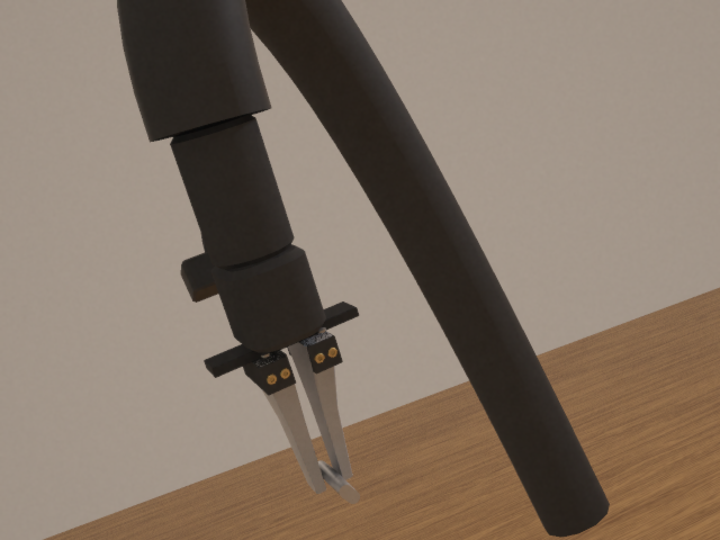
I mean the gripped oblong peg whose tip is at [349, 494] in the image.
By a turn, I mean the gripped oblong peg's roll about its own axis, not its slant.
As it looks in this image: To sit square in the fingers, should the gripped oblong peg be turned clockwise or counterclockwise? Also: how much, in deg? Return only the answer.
30.9 deg clockwise

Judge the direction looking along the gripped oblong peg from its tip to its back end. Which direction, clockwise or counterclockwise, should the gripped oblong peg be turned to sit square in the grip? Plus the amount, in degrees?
30.9 deg clockwise

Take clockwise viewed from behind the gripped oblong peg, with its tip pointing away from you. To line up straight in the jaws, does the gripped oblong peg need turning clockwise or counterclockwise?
counterclockwise

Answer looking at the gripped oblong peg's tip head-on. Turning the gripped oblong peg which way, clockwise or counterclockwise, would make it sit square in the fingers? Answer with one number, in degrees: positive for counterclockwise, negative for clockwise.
-30.9
